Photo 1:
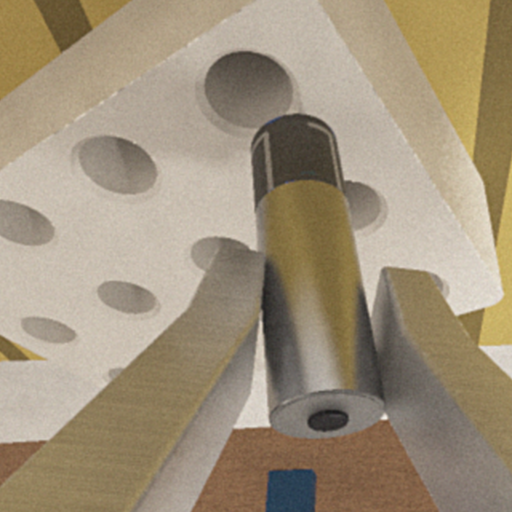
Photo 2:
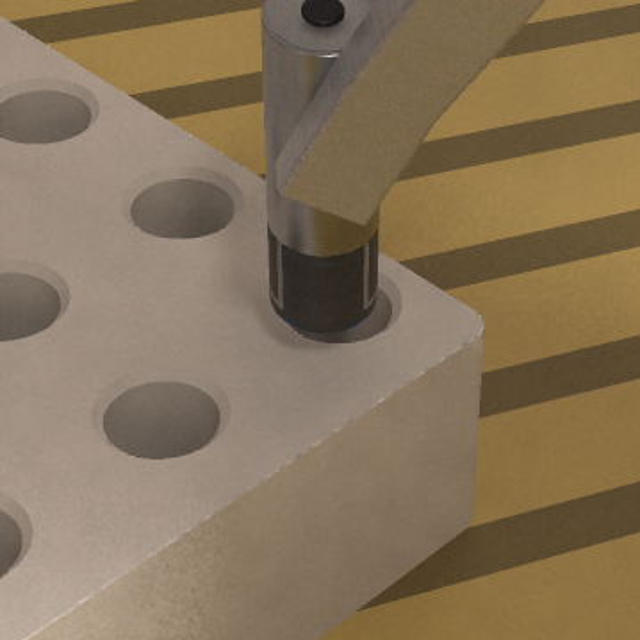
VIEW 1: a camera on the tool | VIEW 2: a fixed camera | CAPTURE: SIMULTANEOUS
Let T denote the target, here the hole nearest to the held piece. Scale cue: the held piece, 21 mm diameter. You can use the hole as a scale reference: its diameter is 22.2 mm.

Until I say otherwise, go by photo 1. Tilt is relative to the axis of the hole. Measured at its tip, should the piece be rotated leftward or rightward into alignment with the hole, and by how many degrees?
Rightward, 8°
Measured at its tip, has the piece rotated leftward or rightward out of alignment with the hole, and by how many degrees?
Leftward, 8°
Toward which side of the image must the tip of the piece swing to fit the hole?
Right
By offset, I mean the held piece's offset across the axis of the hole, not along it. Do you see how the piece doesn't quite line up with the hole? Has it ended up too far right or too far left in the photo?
It's ended up too far right.
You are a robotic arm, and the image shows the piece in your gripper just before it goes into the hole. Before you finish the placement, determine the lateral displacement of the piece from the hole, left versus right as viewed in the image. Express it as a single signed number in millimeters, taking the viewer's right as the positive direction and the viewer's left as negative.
+12.6 mm
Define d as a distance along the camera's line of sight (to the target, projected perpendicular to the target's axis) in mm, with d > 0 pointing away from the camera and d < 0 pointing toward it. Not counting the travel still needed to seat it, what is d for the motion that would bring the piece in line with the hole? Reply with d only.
-3.5
